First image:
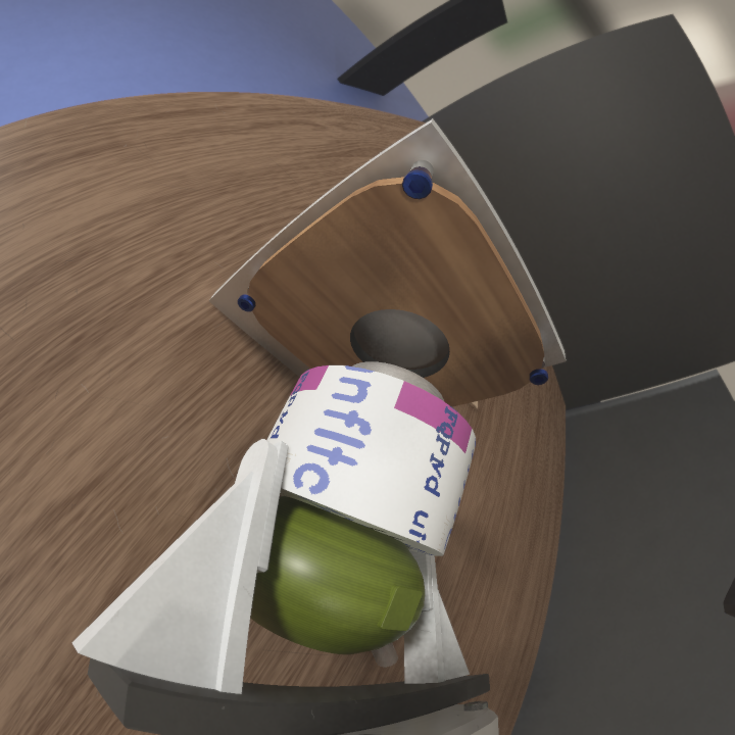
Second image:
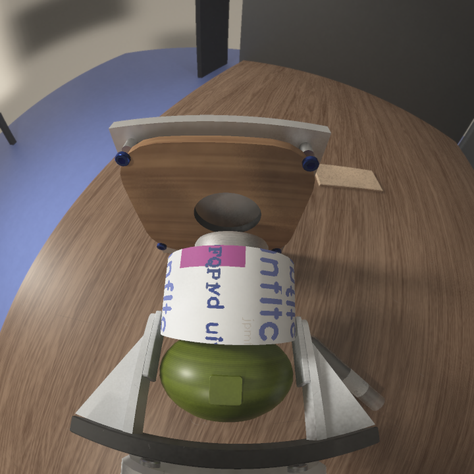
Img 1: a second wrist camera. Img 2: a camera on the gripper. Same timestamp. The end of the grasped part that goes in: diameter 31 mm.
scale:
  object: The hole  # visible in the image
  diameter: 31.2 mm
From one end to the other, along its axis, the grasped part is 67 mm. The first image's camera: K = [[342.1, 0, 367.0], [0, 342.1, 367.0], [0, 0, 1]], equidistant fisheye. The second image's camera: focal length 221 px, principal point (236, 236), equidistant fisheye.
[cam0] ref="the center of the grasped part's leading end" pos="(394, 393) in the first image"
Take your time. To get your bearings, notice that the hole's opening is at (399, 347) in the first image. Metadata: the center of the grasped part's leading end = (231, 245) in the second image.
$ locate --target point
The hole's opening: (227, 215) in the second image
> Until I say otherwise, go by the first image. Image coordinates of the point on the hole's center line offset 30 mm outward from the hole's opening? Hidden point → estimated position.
(377, 433)

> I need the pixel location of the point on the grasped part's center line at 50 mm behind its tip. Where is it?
(325, 565)

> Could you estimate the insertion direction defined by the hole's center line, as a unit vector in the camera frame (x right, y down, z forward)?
[0.24, -0.77, 0.59]

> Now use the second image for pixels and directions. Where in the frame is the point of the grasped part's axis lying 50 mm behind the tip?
(226, 367)

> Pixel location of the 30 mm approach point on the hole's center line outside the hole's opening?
(223, 277)

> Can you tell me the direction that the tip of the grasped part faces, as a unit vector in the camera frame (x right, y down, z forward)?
[0.04, -0.92, 0.38]

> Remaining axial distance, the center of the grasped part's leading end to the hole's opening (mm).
15.5 mm

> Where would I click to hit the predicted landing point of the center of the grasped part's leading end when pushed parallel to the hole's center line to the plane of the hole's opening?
(233, 216)

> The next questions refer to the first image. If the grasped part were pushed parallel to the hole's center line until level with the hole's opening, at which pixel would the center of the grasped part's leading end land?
(403, 353)

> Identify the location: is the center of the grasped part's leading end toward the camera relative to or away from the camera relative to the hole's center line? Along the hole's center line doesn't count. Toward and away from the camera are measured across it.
away

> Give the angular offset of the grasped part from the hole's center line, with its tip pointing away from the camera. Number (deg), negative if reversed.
-6

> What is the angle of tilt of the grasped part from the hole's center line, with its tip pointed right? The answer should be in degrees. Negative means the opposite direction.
7

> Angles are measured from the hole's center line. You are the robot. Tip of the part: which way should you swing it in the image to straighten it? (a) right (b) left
b
